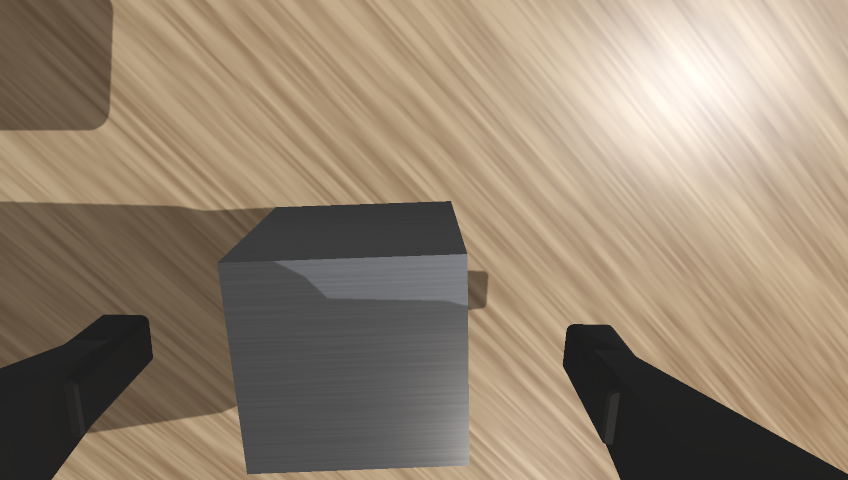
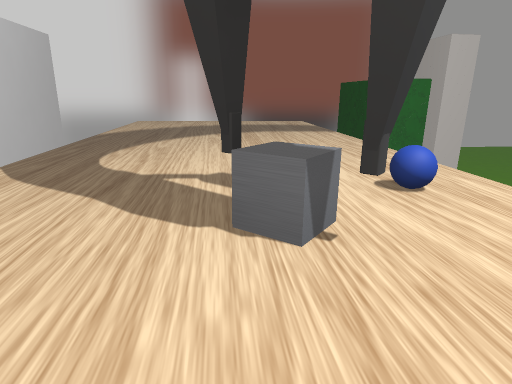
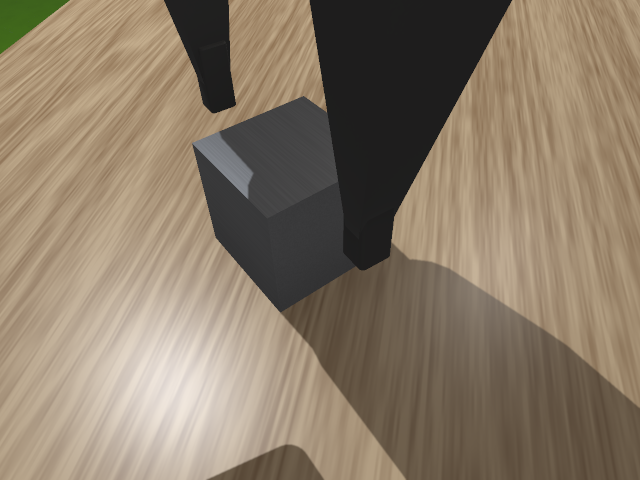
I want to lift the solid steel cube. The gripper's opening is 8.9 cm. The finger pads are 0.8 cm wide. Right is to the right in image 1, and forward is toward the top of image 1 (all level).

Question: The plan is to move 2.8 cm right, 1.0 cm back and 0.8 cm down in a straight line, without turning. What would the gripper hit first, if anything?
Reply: The solid steel cube
